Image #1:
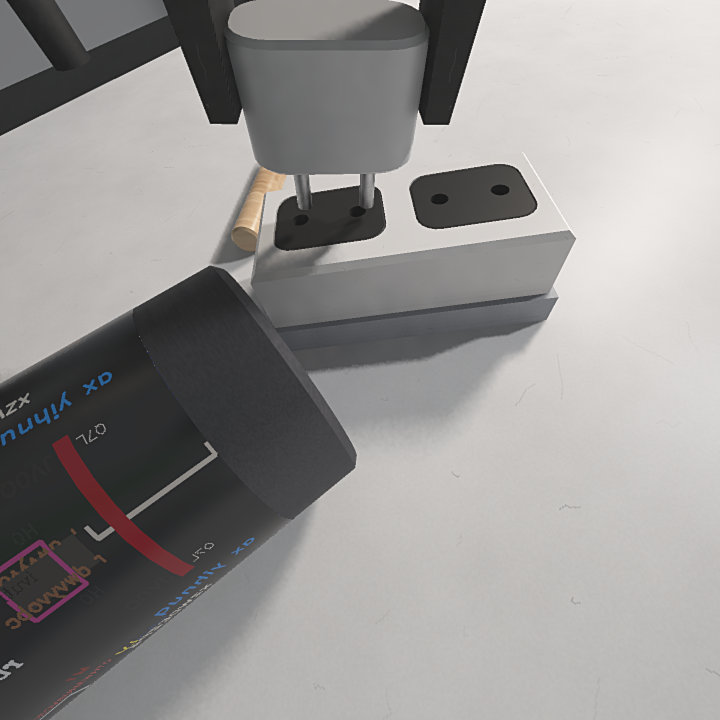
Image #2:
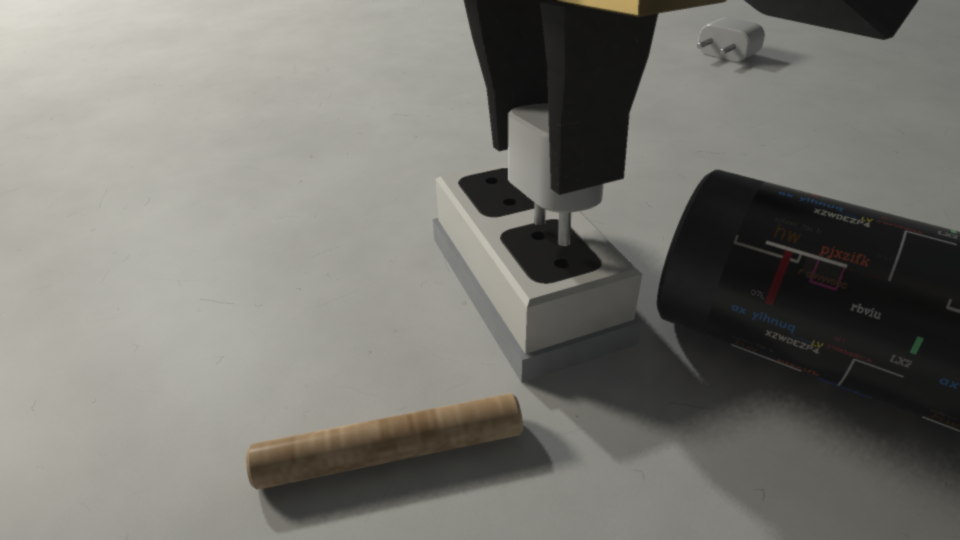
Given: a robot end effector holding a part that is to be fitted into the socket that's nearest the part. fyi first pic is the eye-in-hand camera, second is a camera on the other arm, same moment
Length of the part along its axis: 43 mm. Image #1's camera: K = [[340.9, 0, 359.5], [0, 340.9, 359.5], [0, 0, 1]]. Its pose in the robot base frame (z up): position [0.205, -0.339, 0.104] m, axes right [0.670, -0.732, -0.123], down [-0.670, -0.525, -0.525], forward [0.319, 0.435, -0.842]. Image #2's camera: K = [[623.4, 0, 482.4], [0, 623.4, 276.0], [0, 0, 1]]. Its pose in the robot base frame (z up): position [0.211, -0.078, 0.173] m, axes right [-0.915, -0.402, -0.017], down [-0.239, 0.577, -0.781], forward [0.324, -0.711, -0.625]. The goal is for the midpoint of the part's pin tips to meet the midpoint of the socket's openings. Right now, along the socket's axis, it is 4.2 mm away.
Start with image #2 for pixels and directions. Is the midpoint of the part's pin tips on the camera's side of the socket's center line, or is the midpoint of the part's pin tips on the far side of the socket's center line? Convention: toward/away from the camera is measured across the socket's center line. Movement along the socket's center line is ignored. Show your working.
Image #2: leading end at [551, 234], socket at [549, 249]
Image #1: leading end at [336, 206], socket at [328, 215]
Let g be the gap along the axis, d the offset away from image #2's camera, and s the offset to the right in image #2
s ≈ 0.2 mm
In image #2 it looks 5.7 mm out along the axis: 0.81 g + 0.59 d = 5.7
In image #1 it looks 2.2 mm out along the axis: 0.83 g - 0.33 d - 0.45 s = 2.2
Solving: g = 4.3 mm, d = 3.8 mm
Final answer: far side
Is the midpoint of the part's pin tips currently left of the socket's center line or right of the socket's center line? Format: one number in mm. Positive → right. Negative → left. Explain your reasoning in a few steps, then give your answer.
Leading end at [551, 234], socket at [549, 249]
Gap along the axis ≈ 4.2 mm
Pushed straight in, it lands at [550, 243]
Its miss has a component of 0.6 px right
Scale that way ≈ 2.69 px/mm
Offset = 0.6 / 2.69 = 0.2 mm
Final answer: +0.2
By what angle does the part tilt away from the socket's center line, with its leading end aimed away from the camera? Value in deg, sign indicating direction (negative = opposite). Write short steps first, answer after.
Leading end at [551, 234]
10 mm back along its center line: [552, 209]
If it were straight, that would be at [552, 211]
The difference has a component of 2.3 px away from the camera
At about 1.49 px/mm, that's 2.3 / 1.49 = 1.5 mm
Its tail end leans asin(1.5 / 10) = 9° that way, so its leading end points towards the camera
Final answer: -9
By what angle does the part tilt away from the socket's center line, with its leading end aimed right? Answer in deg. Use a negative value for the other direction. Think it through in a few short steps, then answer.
Leading end at [551, 234]
10 mm back along its center line: [552, 209]
If it were straight, that would be at [552, 211]
The difference has a component of 0.5 px left
At about 2.77 px/mm, that's 0.5 / 2.77 = 0.2 mm
Its tail end leans asin(0.2 / 10) = 1° that way, so its leading end points right
Final answer: +1
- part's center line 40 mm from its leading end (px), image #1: [328, 39]
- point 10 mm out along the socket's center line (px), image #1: [321, 186]
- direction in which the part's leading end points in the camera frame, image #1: [-0.02, 0.49, 0.87]
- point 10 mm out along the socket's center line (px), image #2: [551, 226]
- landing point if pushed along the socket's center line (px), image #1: [338, 218]
